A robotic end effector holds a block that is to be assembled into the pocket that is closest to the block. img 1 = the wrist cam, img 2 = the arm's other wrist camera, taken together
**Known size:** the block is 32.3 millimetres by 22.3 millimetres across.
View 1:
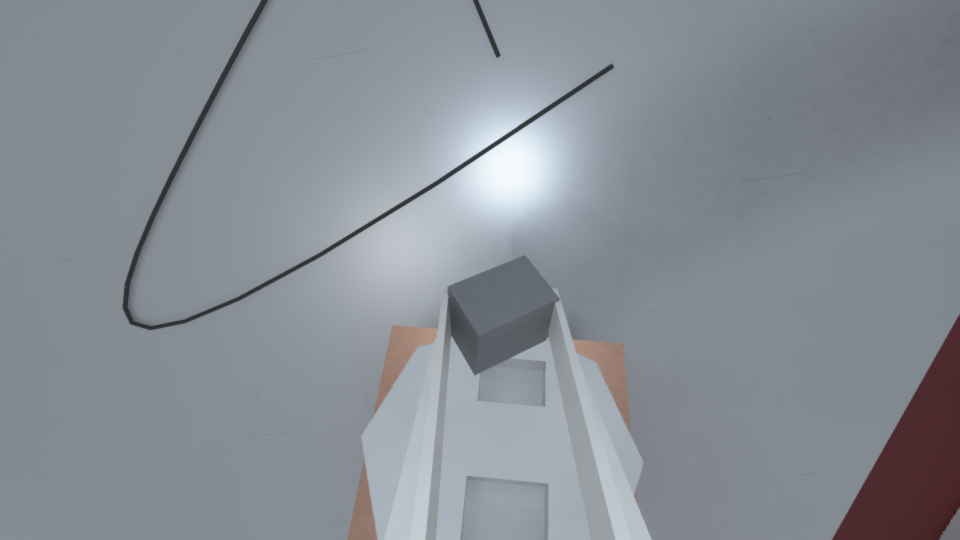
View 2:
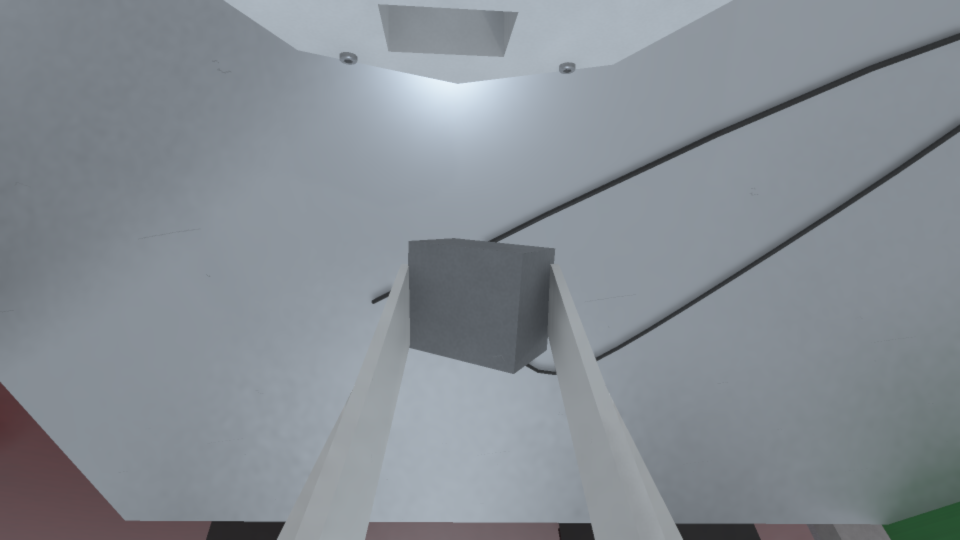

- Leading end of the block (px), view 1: (496, 335)
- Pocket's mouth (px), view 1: (512, 380)
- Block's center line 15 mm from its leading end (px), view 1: (500, 314)
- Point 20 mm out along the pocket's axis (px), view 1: (514, 367)
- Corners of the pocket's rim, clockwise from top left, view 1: (481, 355), (545, 361), (545, 406), (477, 400)
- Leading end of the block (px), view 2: (483, 244)
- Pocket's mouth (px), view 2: (447, 33)
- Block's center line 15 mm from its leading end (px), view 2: (480, 300)
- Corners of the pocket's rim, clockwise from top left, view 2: (377, 4), (518, 12), (503, 56), (388, 51)
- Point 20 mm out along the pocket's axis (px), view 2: (447, 110)
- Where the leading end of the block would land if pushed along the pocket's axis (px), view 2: (483, 35)
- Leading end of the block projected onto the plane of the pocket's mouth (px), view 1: (493, 379)
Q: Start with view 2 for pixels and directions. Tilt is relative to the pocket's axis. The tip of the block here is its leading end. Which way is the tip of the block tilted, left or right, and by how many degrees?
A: Right, 3.2 degrees
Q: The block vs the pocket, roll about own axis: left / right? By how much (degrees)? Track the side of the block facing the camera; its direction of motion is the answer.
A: 34.1 degrees left
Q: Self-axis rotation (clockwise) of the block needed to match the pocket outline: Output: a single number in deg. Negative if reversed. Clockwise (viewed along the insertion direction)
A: 34.1
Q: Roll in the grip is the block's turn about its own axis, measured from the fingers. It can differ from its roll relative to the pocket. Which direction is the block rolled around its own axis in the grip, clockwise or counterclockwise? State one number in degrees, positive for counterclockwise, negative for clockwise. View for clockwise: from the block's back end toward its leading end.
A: 28.6
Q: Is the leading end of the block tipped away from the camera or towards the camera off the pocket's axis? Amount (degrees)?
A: 7.4 degrees towards
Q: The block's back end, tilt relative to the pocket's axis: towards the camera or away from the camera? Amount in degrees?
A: 7.4 degrees away
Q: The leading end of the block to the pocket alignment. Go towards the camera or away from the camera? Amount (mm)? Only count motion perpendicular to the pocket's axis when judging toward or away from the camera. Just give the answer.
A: 0.5 mm towards
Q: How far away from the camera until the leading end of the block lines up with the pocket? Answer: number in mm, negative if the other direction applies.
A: -0.5
